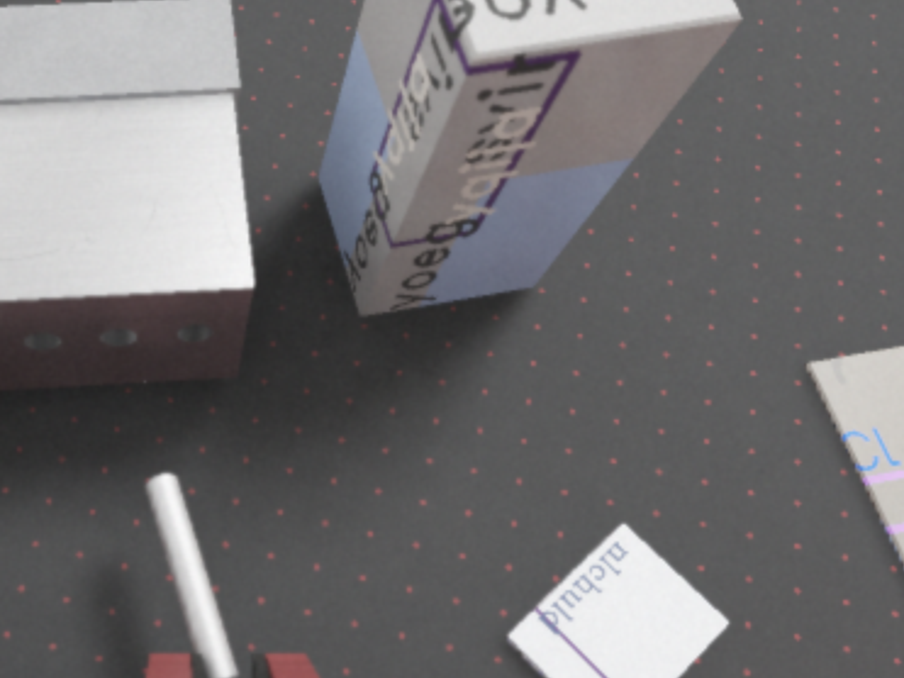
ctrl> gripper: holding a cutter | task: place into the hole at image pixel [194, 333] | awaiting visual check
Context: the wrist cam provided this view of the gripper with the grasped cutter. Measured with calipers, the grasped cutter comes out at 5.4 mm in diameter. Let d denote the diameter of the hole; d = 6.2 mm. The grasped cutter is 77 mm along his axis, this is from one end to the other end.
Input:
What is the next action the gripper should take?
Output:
Tilt the cutter's back end 13 deg left, pivoting on its leading end. Shift the cutter 8 mm right and 4 mm toward the camera. Then slide it straight in.
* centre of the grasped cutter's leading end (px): (160, 479)
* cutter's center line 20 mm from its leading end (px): (194, 592)
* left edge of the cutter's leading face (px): (147, 482)
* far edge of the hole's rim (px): (195, 341)
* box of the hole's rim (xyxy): [177, 324, 212, 341]
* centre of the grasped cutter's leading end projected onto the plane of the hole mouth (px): (151, 346)
